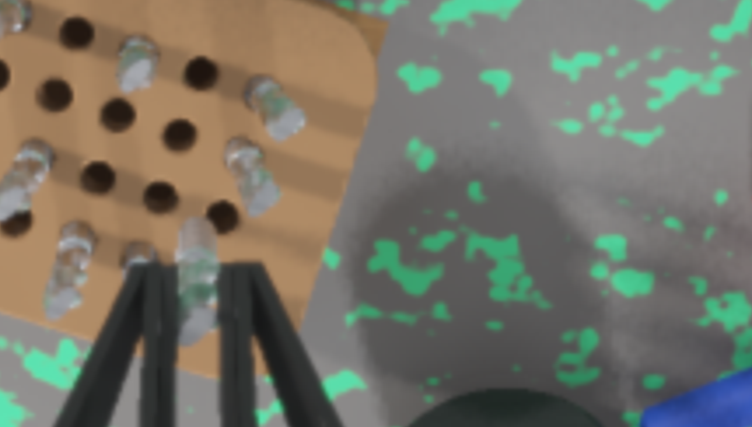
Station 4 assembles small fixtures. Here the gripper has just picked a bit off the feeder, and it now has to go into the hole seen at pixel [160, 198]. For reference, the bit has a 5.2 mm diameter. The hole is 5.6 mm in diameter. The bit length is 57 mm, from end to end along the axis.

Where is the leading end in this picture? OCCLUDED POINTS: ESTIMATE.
[197, 234]

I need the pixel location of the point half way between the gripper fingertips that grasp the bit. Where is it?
[197, 287]

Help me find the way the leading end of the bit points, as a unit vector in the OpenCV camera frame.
[-0.01, 0.00, 1.00]

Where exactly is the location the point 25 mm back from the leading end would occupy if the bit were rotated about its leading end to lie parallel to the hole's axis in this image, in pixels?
[203, 271]

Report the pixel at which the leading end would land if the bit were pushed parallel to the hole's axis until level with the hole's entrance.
[192, 204]

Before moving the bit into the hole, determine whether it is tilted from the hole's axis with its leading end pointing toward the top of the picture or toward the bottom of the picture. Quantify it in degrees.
1° down

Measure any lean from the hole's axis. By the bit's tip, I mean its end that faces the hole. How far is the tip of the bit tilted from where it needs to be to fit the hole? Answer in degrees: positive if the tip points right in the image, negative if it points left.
+2°

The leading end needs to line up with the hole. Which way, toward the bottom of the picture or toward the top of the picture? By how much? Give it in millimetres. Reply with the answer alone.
1 mm up

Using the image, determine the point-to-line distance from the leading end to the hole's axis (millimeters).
5
